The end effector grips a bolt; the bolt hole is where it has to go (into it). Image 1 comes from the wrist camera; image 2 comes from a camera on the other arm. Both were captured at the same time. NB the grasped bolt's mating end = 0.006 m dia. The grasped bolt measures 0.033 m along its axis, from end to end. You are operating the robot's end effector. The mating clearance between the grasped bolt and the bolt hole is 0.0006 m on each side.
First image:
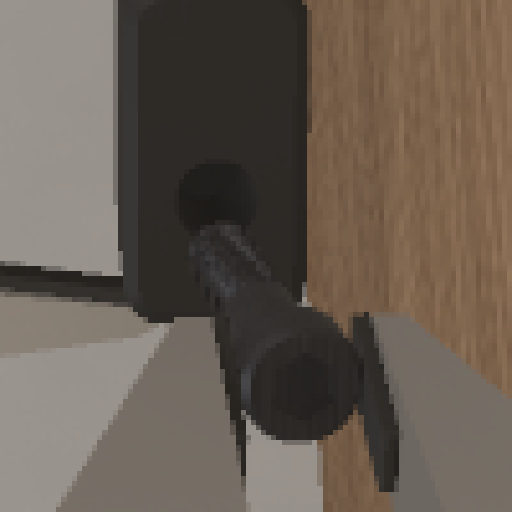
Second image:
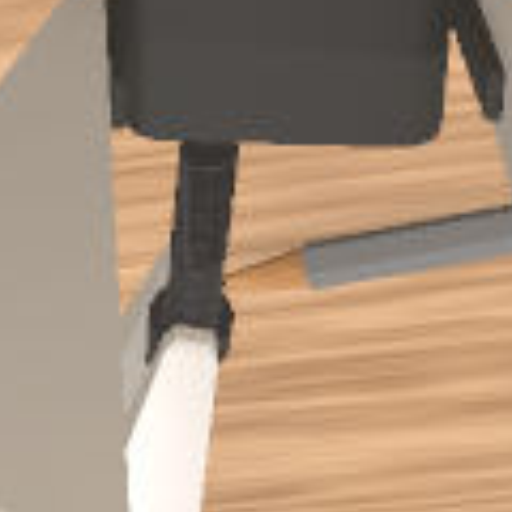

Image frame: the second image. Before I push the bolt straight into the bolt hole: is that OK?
No. Tilt the bolt's rear end 4° to the right and 7° toward the viewer, pivoting on its tip. Shift the bolt 3 mm to the right. Then guide it straight in.
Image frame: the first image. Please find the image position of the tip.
[221, 254]
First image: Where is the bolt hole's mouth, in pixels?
[217, 201]
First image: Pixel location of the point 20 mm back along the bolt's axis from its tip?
[268, 330]
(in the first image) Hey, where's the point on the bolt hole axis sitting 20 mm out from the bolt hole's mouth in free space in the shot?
[234, 252]
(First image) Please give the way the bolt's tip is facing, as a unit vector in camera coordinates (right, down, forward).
[-0.14, -0.35, 0.93]
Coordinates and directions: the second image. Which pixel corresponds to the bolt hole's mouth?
[243, 95]
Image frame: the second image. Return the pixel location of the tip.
[209, 146]
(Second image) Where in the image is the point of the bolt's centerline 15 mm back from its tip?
[199, 241]
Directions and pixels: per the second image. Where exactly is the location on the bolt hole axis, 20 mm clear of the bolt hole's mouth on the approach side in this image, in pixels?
[240, 243]
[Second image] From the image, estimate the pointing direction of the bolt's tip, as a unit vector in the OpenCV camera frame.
[0.03, -0.69, -0.72]
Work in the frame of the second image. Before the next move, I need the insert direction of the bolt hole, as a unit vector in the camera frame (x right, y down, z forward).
[-0.03, -0.78, -0.63]
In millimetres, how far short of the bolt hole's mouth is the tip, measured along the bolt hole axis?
7 mm
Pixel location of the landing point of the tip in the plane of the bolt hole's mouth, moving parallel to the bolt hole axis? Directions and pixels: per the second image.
[209, 95]
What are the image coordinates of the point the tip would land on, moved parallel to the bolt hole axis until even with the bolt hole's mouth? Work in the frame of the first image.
[216, 237]
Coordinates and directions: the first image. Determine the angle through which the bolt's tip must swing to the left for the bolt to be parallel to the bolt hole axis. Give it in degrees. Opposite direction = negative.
-7
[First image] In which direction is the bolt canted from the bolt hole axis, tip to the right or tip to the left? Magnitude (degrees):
7° left
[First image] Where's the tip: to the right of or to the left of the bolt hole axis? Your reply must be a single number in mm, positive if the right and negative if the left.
0
